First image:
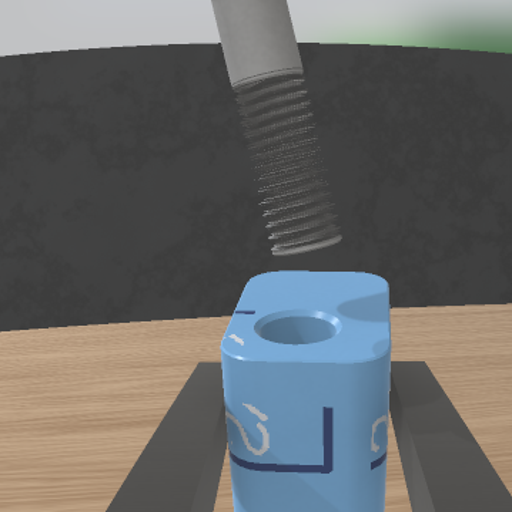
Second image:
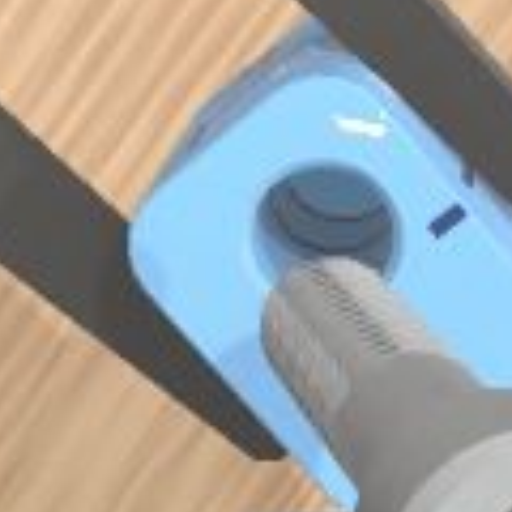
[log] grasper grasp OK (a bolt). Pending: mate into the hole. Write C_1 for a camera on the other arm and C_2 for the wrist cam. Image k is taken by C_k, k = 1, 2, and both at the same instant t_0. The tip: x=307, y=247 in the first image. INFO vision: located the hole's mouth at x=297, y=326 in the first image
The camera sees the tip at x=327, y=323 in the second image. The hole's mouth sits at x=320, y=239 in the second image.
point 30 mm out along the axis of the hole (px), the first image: x=293, y=104
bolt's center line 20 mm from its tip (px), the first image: x=273, y=103
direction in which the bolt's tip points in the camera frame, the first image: [0.22, 0.93, 0.29]
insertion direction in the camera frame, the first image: [0.01, 0.88, 0.48]
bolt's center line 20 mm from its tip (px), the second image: x=399, y=412
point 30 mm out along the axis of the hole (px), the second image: x=285, y=367
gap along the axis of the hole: 10.2 mm
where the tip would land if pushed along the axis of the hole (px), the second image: x=336, y=283
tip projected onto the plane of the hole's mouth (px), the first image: x=308, y=317
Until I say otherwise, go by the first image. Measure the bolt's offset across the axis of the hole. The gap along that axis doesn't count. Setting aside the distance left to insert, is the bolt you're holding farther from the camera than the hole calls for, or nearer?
Farther
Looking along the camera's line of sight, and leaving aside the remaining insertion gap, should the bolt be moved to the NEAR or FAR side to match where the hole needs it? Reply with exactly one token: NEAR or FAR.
NEAR
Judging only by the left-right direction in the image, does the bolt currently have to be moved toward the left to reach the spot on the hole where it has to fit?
Yes
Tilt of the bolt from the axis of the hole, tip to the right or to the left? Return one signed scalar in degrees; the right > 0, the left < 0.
12
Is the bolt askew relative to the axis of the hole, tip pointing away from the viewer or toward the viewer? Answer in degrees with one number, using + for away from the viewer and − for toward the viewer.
-12
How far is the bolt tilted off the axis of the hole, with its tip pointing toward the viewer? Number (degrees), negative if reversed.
12
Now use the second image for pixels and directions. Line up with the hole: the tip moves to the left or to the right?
left
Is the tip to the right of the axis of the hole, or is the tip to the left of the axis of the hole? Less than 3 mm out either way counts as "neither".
neither
